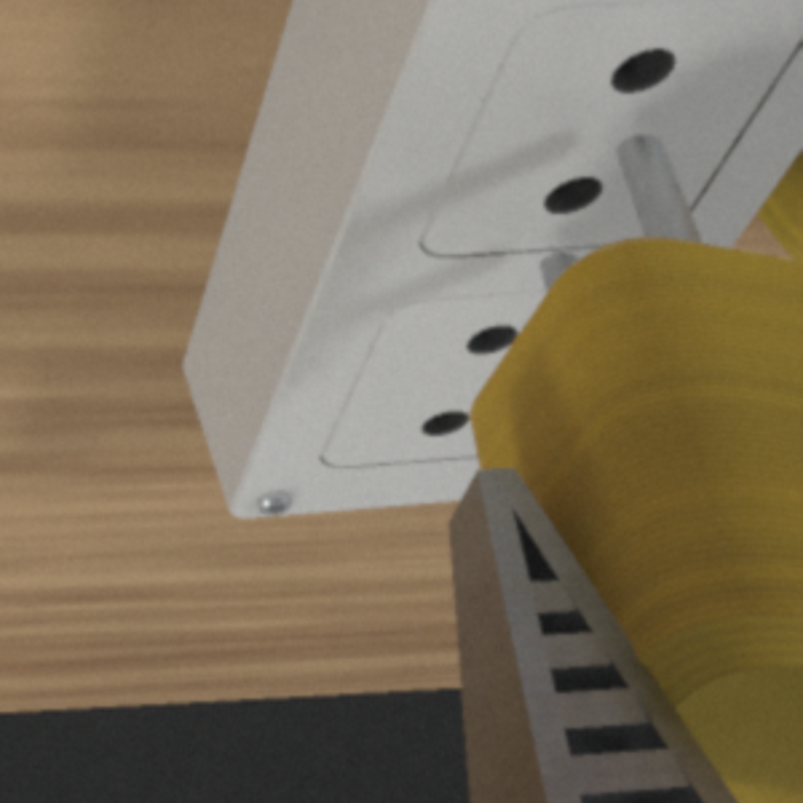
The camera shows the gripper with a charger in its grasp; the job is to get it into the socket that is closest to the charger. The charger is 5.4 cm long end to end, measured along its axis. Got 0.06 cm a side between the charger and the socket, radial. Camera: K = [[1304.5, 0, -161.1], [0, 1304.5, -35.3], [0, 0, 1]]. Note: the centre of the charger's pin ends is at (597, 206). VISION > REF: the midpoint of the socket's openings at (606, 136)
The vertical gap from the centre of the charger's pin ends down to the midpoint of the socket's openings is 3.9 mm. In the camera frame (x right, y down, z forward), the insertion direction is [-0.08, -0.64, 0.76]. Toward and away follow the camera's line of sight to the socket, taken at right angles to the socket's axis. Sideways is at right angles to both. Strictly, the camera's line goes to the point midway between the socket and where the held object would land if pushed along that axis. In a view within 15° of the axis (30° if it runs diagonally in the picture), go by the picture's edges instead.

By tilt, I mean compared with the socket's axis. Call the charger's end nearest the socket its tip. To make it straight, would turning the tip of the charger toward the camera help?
Yes
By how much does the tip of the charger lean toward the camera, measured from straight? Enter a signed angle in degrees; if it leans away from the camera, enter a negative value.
-10°
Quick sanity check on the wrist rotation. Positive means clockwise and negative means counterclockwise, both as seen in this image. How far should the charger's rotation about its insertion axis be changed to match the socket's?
-3°
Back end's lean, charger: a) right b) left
b
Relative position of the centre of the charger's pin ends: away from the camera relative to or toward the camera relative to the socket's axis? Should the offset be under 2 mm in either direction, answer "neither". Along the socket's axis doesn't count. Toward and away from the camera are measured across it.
Away
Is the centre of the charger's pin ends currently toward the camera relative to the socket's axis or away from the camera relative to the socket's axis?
Away
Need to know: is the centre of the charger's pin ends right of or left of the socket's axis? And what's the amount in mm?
Left, 4.6 mm
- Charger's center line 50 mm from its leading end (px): (761, 714)
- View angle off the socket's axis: 58°
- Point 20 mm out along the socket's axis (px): (721, 297)
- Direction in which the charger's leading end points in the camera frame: [0.19, -0.63, 0.75]
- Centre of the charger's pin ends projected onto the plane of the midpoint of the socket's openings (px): (578, 178)
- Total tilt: 16°
